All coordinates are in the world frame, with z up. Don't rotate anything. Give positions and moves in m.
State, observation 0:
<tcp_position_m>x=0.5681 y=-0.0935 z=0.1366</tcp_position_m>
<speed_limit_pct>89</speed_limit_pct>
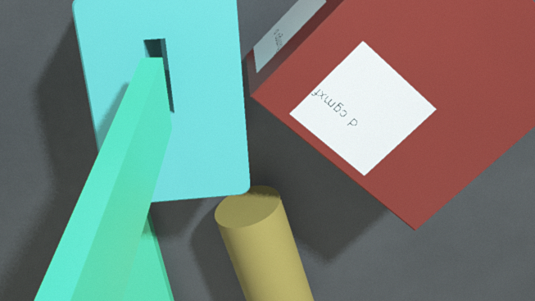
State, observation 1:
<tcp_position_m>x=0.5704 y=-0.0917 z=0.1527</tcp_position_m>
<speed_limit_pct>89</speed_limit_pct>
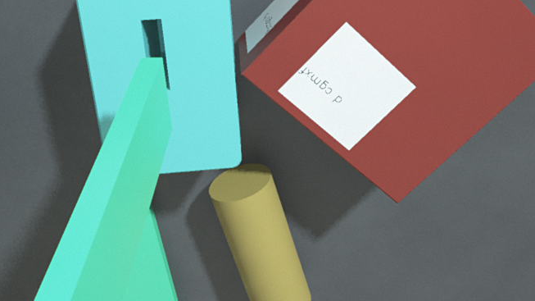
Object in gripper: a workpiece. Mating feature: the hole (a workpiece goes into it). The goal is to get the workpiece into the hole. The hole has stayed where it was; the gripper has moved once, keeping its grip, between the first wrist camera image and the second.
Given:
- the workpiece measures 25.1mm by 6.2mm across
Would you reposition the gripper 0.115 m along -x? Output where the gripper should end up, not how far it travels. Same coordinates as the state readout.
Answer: x=0.4554 y=-0.0917 z=0.1527
